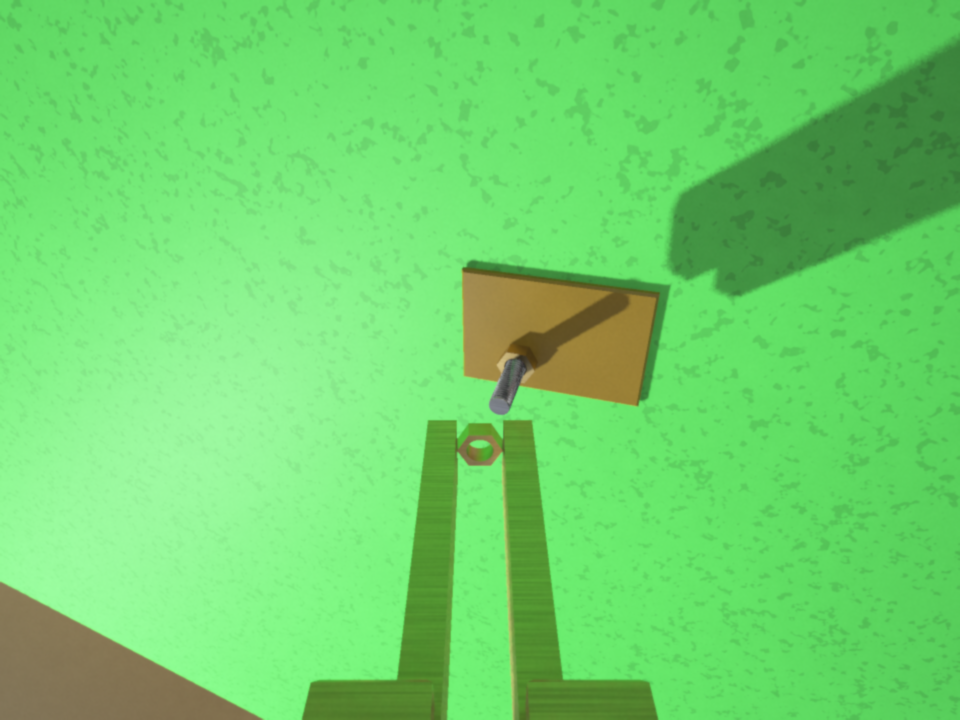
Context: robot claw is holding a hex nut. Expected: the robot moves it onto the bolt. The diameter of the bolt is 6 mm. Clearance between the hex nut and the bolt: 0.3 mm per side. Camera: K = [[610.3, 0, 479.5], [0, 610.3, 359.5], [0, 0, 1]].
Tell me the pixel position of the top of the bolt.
(498, 406)
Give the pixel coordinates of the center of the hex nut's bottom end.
(479, 437)
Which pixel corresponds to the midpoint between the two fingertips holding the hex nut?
(480, 443)
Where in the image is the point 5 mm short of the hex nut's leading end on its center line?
(479, 450)
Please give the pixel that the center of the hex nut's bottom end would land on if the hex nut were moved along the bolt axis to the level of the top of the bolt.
(491, 411)
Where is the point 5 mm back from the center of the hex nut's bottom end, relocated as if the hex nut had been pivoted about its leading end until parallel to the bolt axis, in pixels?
(474, 450)
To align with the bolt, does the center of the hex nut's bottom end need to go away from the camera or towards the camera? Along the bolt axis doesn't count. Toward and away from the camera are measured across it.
Towards
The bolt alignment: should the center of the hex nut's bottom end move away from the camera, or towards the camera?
Towards
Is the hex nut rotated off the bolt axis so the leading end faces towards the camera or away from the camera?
Away
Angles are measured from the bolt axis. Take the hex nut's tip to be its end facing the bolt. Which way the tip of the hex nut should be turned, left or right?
It should be turned to the right.
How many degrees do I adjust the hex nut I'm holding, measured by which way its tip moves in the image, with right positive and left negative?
14.7°
